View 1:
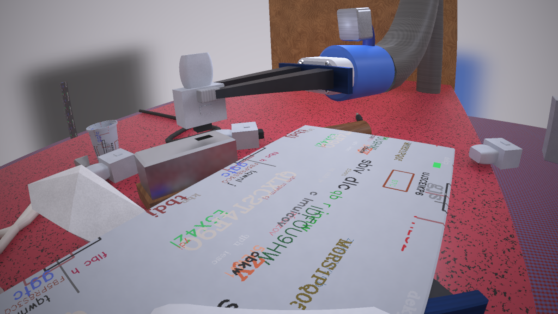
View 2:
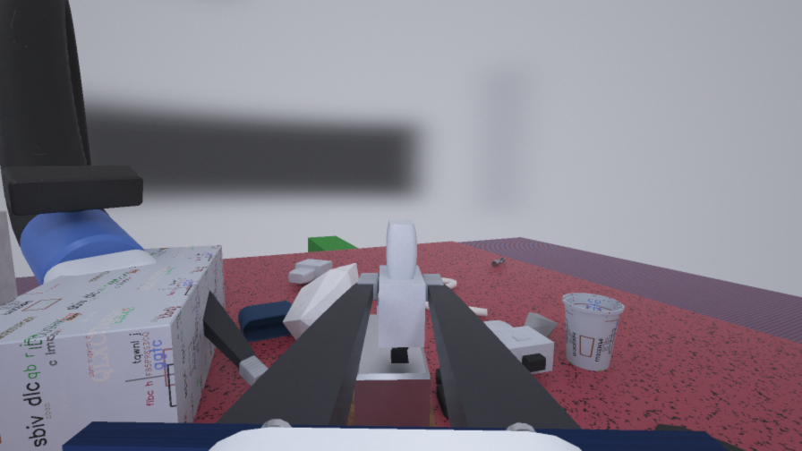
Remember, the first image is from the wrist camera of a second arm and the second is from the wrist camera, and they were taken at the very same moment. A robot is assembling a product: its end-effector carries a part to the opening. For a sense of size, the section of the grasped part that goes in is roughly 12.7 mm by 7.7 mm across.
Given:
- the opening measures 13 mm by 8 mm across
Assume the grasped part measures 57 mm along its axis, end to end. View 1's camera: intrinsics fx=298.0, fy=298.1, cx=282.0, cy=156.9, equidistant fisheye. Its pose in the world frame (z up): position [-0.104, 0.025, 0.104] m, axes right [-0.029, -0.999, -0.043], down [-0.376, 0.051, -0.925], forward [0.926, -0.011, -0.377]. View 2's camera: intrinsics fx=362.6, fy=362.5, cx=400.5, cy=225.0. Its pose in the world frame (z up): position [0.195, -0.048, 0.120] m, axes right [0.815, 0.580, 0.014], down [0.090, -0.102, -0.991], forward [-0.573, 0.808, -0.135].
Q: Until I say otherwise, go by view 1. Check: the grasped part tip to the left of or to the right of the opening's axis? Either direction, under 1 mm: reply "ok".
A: ok
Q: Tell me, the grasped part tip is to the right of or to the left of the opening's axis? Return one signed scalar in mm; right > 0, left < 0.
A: 0.1
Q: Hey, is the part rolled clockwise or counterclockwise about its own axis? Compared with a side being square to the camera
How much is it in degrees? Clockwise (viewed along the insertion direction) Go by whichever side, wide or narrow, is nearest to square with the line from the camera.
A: Can't tell exactly from this view: probably between 3 degrees counterclockwise and 31 degrees counterclockwise. A closer look or another angle would help.
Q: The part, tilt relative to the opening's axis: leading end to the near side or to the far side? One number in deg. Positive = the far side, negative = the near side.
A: 0
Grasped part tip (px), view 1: (202, 130)
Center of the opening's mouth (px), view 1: (203, 137)
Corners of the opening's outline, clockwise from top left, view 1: (193, 138), (209, 134), (213, 136), (198, 141)
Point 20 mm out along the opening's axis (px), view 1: (200, 111)
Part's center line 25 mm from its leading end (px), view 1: (199, 97)
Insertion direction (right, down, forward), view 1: [0.04, 0.93, 0.38]
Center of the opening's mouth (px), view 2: (399, 356)
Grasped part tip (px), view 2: (399, 344)
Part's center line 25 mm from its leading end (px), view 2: (400, 291)
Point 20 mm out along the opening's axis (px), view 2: (400, 314)
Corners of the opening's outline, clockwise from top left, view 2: (390, 349), (407, 349), (409, 363), (391, 363)
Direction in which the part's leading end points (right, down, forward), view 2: [-0.01, 0.99, 0.14]
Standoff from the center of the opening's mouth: 5.8 mm
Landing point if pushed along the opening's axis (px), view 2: (399, 356)
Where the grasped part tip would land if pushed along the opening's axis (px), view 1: (203, 137)
